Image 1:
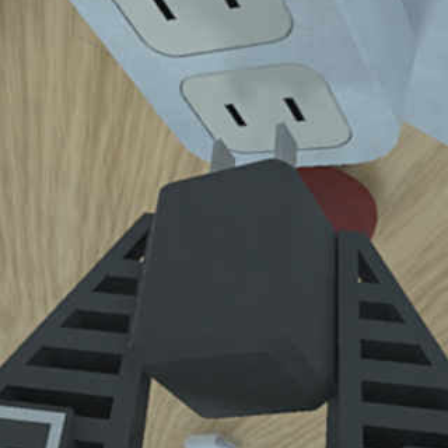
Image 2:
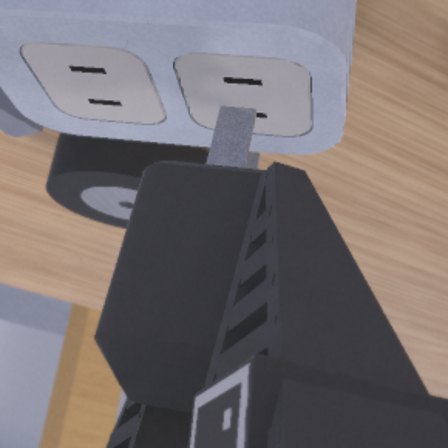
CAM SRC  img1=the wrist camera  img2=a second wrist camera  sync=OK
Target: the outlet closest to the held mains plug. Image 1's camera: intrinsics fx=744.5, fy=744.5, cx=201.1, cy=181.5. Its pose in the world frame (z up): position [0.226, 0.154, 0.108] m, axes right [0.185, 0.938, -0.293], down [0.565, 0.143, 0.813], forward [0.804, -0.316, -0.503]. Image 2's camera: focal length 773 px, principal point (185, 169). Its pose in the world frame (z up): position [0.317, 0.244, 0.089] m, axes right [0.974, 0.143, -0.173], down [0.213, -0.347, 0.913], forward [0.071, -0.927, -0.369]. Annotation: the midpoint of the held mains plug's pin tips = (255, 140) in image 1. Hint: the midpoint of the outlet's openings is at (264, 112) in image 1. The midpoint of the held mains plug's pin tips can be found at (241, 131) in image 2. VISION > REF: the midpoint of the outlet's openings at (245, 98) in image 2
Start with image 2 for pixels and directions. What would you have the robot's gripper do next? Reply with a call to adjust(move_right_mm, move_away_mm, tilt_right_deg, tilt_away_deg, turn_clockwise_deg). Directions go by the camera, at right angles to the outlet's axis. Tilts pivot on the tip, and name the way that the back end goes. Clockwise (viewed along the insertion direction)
adjust(-0.1, 0.0, 2, 12, 0)
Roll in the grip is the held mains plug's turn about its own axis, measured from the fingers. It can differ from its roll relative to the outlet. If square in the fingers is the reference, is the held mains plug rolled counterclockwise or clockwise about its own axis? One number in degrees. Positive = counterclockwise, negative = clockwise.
28
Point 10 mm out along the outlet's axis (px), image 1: (250, 154)
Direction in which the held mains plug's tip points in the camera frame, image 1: [0.12, -0.78, 0.61]
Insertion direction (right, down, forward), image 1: [0.29, -0.81, 0.50]
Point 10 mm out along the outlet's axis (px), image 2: (237, 147)
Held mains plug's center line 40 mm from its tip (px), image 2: (196, 336)
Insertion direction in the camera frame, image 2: [0.17, -0.91, 0.37]
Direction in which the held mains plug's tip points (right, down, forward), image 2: [0.21, -0.81, 0.55]
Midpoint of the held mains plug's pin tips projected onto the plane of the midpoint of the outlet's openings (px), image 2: (246, 98)
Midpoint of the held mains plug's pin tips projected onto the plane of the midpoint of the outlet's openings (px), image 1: (264, 113)
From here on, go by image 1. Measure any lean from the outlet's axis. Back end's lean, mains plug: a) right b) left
a
